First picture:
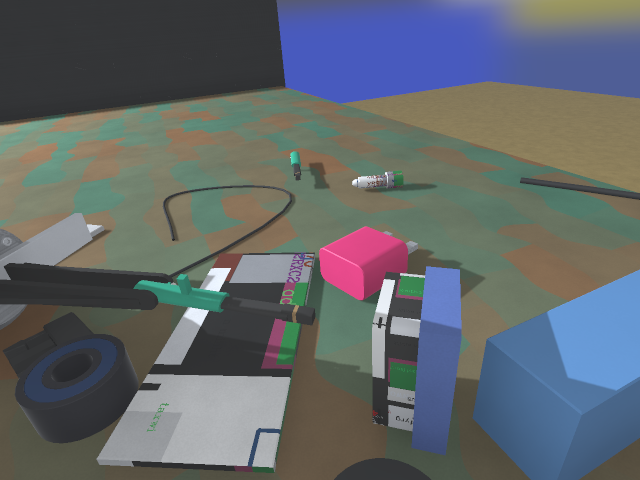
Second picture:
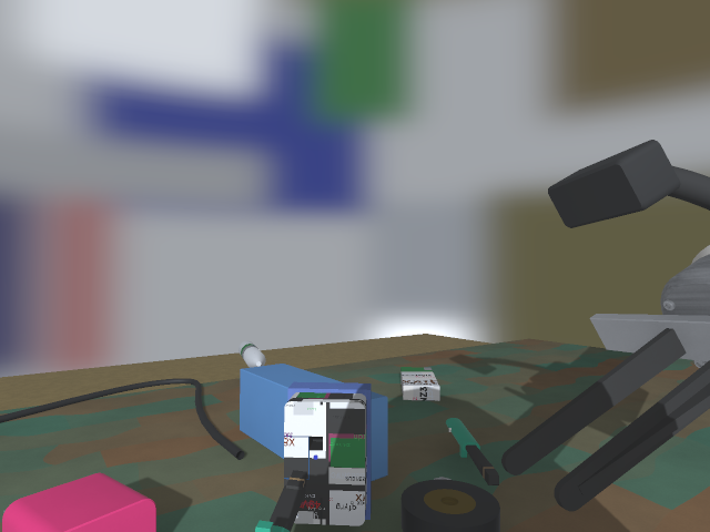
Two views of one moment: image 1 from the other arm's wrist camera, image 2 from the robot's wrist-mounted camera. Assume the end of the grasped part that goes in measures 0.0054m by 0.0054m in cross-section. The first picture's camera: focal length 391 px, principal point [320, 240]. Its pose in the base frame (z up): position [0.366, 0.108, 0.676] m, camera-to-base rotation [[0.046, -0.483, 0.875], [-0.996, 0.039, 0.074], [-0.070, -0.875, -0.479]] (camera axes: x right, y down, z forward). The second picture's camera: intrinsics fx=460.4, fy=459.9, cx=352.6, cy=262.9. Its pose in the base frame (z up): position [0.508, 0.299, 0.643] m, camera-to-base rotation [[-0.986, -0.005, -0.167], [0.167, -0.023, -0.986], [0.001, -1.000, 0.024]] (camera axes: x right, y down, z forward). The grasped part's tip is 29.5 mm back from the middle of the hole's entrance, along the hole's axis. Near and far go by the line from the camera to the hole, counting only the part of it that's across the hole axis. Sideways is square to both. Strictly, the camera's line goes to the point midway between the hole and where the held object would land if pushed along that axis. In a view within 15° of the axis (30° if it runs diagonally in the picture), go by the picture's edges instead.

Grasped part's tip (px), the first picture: [313, 316]
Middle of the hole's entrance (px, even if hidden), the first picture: [381, 324]
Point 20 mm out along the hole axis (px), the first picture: [333, 318]
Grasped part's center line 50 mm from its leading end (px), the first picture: [209, 300]
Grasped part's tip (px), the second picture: [299, 478]
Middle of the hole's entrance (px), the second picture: [315, 443]
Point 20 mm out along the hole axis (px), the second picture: [308, 462]
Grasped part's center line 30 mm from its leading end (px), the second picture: [284, 516]
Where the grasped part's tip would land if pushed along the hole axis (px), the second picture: [312, 448]
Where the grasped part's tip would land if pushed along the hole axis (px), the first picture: [381, 326]
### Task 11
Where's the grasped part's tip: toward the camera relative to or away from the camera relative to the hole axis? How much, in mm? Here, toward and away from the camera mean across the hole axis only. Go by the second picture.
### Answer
Away, 2.5 mm
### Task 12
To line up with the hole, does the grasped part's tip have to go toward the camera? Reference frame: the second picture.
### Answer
Yes
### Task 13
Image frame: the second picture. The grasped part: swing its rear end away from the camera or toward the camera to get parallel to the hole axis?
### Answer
Away
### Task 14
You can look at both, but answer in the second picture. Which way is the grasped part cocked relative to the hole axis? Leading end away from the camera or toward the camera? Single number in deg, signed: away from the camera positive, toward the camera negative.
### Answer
3
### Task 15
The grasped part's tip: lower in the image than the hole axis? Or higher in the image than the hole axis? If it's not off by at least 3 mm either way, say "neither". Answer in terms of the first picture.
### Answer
neither
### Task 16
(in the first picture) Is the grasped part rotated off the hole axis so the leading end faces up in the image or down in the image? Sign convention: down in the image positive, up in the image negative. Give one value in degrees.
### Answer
1
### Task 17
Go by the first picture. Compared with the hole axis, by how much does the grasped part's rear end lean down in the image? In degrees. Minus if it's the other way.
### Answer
-1
